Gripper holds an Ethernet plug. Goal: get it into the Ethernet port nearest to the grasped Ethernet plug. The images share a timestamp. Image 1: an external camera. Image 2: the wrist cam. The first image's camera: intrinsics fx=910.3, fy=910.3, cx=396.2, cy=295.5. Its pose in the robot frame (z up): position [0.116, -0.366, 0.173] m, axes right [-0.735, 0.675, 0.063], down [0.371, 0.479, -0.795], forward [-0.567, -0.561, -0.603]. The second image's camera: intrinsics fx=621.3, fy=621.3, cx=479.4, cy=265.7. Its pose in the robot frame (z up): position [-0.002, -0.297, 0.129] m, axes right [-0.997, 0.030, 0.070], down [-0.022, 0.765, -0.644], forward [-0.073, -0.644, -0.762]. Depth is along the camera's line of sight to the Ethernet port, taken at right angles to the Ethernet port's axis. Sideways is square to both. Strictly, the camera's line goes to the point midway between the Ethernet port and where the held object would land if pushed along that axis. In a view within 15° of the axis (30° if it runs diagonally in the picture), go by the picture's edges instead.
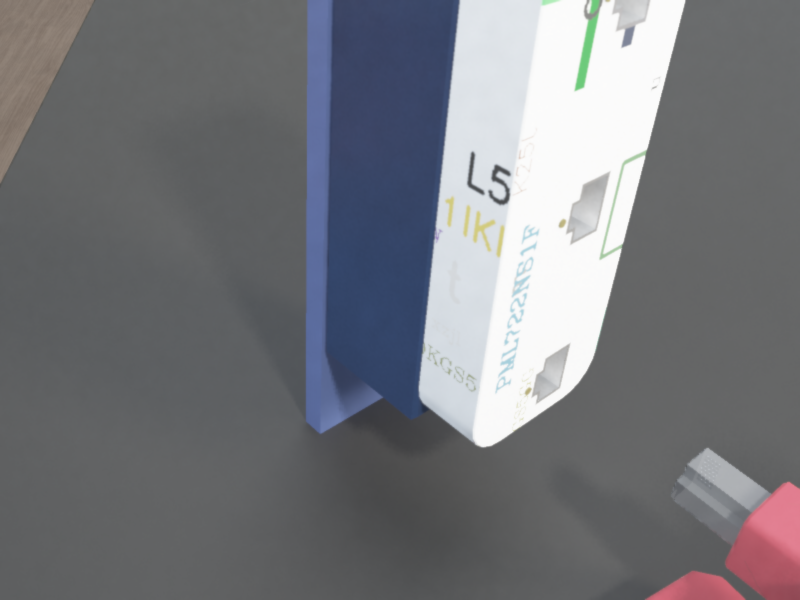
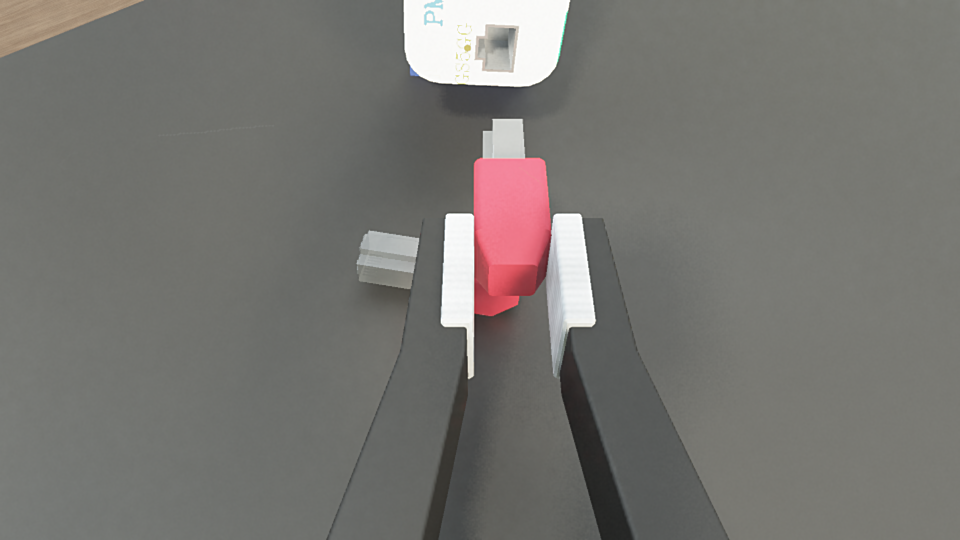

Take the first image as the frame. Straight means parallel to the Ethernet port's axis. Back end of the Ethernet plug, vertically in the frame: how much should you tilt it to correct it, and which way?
3°, up
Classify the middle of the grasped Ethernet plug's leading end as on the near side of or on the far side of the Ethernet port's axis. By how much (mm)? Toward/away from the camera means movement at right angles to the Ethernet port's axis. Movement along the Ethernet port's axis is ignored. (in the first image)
0.9 mm to the far side
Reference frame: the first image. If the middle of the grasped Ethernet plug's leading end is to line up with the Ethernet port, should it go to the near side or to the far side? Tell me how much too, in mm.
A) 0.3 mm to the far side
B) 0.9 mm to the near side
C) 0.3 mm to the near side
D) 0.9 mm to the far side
B
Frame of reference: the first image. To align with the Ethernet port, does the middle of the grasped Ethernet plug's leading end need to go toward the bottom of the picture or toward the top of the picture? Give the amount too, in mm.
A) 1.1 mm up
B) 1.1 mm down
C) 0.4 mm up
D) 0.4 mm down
A
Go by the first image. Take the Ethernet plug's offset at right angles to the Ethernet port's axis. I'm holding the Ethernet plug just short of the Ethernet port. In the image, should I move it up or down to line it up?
up
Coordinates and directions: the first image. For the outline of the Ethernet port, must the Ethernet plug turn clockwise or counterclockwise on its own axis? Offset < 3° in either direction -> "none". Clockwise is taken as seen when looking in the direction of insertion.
clockwise
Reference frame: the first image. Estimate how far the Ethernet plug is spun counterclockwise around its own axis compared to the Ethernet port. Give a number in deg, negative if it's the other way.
4
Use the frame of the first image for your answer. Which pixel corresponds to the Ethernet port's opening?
(552, 373)
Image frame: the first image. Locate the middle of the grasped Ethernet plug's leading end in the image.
(689, 473)
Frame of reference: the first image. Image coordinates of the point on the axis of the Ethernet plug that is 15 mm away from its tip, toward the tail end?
(754, 522)
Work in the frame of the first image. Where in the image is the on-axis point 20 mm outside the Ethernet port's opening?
(626, 424)
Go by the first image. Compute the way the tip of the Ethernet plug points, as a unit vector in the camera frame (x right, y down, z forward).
[-0.65, -0.52, 0.55]
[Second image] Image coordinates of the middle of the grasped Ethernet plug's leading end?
(506, 138)
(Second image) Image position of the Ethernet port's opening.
(499, 49)
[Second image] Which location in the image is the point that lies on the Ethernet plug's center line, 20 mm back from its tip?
(509, 201)
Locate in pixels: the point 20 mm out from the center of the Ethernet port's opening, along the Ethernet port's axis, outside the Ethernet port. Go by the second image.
(504, 93)
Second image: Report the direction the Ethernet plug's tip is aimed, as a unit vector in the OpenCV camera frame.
[0.00, -0.79, 0.62]
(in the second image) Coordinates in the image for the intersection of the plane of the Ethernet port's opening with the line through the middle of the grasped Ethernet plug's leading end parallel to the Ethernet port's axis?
(498, 53)
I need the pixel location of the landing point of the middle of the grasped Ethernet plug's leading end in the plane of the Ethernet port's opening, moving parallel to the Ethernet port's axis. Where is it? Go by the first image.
(551, 378)
